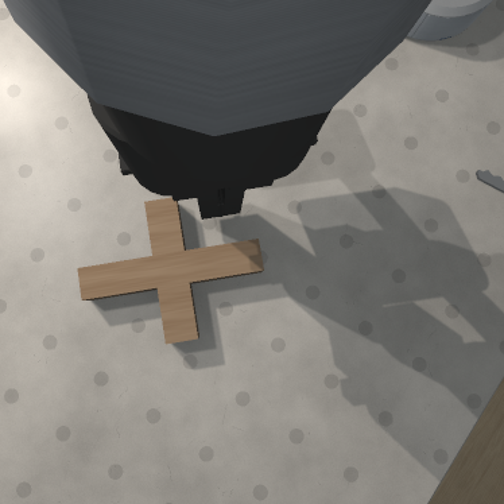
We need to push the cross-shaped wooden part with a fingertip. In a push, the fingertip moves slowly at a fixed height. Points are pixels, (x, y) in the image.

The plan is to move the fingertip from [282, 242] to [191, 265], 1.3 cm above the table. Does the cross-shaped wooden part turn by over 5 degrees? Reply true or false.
false
